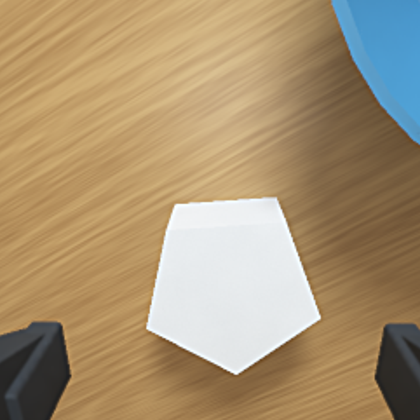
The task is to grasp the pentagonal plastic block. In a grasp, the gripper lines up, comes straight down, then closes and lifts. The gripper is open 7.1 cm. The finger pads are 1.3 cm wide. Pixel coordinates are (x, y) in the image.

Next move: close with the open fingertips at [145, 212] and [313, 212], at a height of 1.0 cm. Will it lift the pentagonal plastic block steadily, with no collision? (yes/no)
yes
